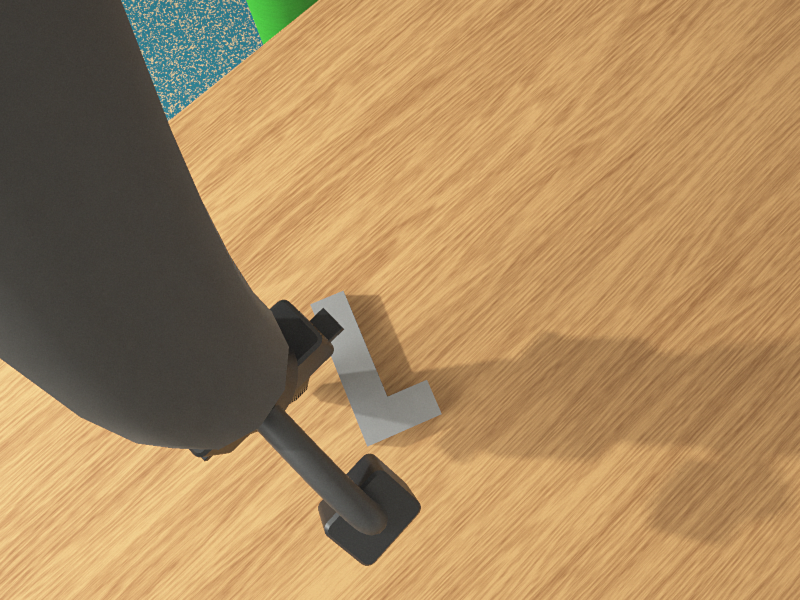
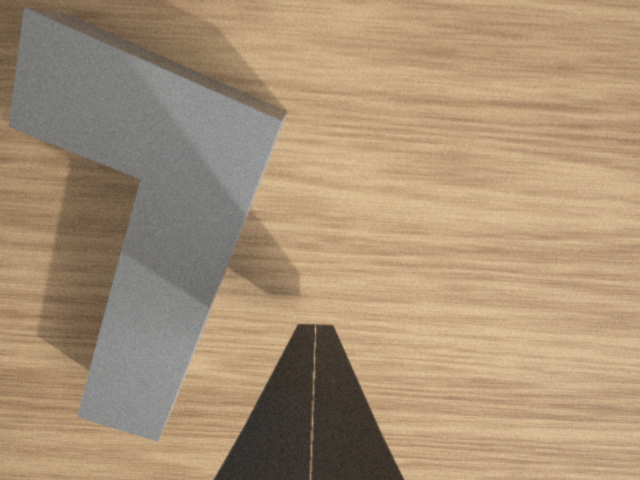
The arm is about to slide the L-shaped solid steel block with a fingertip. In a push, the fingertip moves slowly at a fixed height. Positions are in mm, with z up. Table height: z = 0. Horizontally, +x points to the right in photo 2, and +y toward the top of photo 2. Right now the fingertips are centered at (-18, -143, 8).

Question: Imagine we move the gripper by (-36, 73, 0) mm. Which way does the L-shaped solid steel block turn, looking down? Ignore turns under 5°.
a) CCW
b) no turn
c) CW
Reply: a

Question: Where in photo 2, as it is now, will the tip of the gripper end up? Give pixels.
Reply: (151, 56)

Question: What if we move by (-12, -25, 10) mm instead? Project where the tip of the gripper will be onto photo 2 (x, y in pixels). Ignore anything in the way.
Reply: (275, 422)
